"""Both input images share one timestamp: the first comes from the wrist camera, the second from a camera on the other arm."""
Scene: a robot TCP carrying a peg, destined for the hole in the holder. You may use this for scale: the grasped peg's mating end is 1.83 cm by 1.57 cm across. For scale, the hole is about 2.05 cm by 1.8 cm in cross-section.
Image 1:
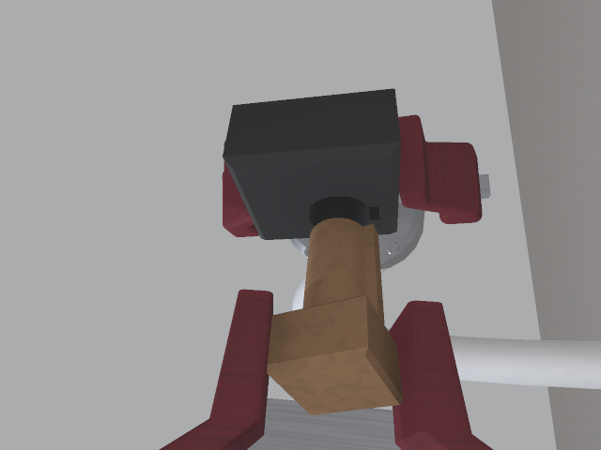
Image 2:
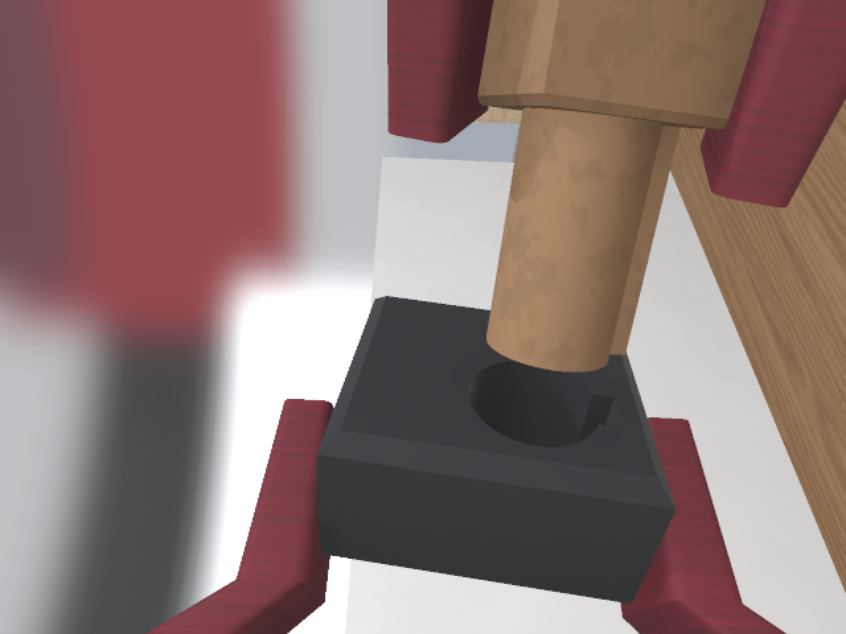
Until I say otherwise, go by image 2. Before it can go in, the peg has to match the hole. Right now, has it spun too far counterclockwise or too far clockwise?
counterclockwise

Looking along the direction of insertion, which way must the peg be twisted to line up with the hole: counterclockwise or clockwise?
clockwise

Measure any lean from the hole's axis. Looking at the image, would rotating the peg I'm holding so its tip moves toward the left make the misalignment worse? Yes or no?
No

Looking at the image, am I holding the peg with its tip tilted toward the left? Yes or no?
No

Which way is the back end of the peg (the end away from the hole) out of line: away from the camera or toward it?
Away from the camera

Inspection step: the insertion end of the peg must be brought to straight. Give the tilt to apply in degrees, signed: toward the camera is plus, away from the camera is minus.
-13°

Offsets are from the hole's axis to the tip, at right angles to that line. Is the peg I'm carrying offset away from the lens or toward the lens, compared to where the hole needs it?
It's offset away from the lens.

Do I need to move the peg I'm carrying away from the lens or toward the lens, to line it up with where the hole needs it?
I need to move it toward the lens.
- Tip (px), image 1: [338, 239]
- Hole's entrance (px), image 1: [338, 215]
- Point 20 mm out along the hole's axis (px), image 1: [339, 279]
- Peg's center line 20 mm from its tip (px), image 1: [337, 299]
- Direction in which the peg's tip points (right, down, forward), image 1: [0.09, -0.68, 0.73]
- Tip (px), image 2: [546, 347]
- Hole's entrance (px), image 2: [533, 400]
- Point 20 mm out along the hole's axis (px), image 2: [565, 270]
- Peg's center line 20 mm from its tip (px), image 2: [576, 192]
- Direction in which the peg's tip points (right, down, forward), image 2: [-0.12, 0.94, 0.31]
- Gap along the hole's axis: 8 mm
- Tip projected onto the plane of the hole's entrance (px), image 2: [533, 396]
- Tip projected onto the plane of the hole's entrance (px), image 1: [338, 213]

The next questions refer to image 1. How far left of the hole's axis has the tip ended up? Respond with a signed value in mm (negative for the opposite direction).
0
